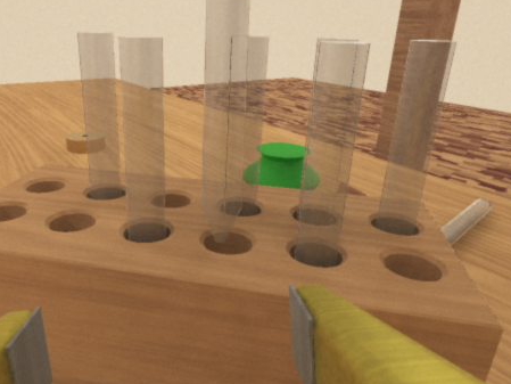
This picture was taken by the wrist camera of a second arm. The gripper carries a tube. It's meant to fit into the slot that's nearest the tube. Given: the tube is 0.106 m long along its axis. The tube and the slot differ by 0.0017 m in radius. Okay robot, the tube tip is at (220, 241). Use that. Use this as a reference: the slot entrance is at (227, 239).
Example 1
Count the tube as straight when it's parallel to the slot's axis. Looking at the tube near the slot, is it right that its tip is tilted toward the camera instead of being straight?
Yes
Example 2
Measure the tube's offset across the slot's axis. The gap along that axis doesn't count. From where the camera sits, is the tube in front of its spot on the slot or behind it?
in front
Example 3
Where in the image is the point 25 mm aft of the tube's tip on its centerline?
(222, 158)
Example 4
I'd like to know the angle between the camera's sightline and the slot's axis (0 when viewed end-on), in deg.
62
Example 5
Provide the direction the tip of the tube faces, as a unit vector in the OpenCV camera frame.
[-0.02, 0.99, 0.17]
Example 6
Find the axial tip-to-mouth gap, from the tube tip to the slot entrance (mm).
1
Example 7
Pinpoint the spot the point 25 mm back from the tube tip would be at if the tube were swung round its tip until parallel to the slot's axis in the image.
(223, 162)
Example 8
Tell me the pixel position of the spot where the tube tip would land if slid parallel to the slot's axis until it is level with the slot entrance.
(220, 245)
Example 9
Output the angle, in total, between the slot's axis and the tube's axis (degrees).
12
